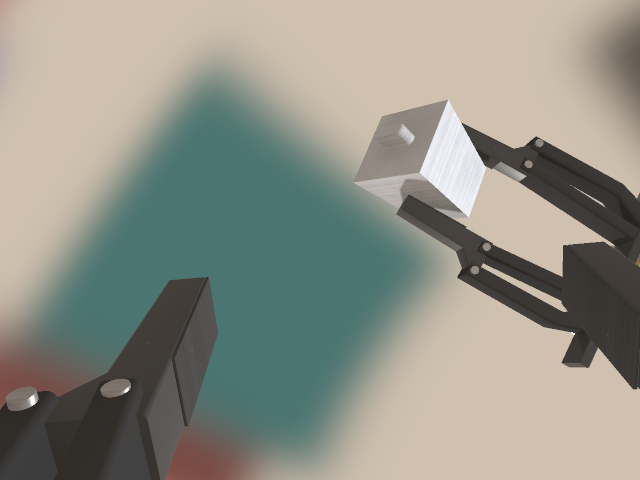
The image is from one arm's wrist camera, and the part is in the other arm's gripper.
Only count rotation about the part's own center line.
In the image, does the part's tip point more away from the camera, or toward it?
Toward
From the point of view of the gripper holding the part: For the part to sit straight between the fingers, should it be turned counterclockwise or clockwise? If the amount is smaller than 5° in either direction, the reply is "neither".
Counterclockwise
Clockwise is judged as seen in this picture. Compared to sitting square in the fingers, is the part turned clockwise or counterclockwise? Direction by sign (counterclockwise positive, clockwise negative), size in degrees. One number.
11
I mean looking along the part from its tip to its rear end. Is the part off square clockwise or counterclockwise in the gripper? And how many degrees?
11° counterclockwise
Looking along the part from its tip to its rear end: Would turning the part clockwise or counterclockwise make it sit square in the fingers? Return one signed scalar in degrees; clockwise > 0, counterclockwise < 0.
11
